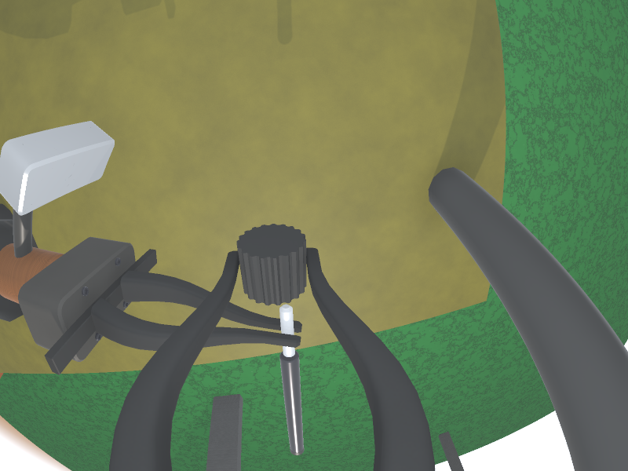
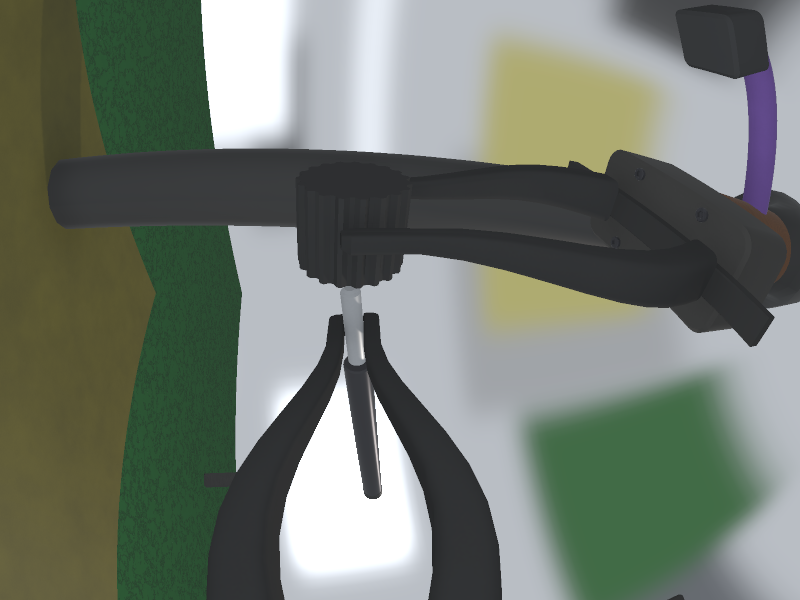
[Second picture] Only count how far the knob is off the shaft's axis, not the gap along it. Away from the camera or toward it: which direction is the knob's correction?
Away from the camera.
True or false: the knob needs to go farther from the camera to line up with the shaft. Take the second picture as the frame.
True
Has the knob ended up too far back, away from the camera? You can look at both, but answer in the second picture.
No
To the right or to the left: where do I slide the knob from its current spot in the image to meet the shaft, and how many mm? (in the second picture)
To the left, 0.9 mm
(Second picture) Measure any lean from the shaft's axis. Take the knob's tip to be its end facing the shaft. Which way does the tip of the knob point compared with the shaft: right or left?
Left
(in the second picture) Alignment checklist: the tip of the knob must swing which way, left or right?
right
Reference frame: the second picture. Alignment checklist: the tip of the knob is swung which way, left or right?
left
